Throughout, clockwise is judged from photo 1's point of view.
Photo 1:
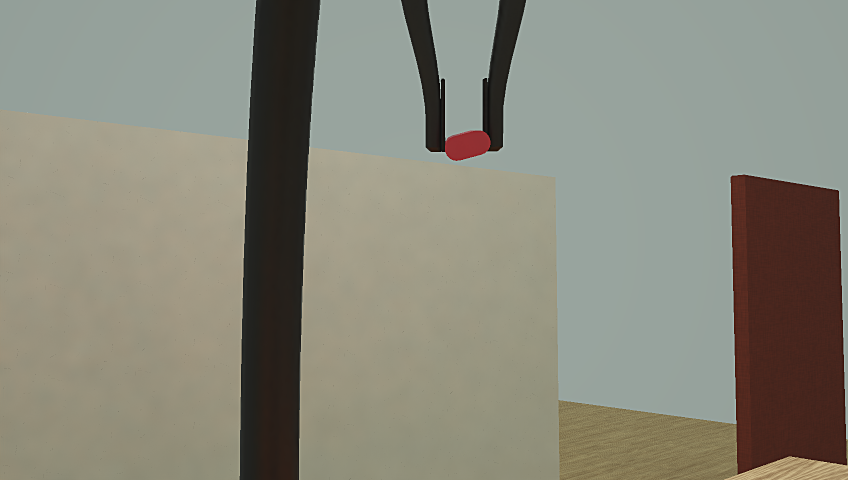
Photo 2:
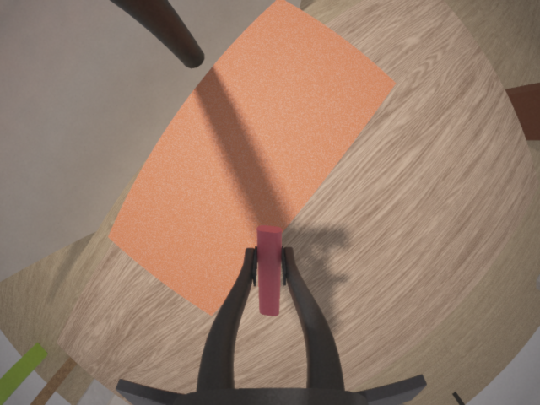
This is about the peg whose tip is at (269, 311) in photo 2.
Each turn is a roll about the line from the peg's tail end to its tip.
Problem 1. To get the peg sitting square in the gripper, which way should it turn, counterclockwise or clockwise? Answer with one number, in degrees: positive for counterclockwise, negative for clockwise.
-14.4
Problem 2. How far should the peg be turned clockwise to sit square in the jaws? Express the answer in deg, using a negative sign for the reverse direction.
+14.4
